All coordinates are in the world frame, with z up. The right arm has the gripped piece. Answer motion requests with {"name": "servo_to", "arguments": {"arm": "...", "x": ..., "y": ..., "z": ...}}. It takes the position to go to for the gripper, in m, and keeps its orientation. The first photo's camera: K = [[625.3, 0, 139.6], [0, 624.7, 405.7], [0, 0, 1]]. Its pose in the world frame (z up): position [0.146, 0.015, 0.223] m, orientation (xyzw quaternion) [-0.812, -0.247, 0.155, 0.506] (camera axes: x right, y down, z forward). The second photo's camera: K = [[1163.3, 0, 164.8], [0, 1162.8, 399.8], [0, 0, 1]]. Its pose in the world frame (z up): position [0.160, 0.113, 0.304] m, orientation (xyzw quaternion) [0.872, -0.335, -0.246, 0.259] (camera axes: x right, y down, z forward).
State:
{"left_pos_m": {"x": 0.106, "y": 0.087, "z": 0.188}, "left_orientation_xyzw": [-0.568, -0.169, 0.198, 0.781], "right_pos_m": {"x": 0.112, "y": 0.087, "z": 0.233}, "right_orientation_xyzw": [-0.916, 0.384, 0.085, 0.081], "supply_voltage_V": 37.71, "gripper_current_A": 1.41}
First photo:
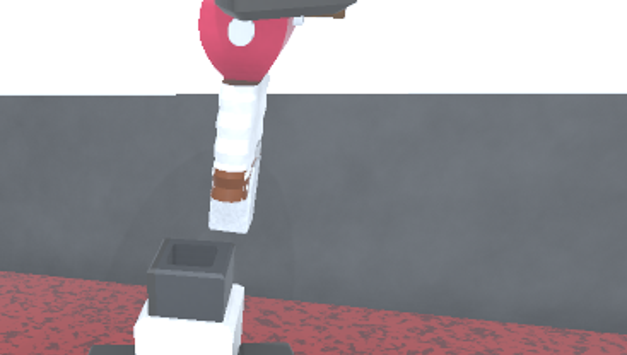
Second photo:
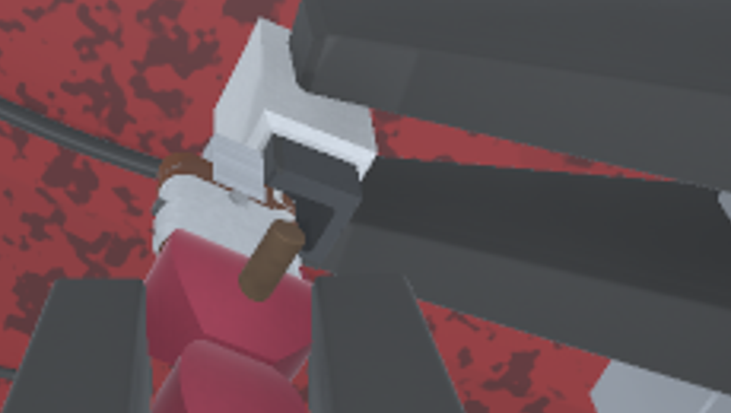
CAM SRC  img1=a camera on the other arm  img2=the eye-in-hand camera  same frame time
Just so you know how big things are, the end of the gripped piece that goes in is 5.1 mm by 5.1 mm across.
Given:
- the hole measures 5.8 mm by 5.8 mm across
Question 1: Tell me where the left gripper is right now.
{"x": 0.106, "y": 0.087, "z": 0.188}
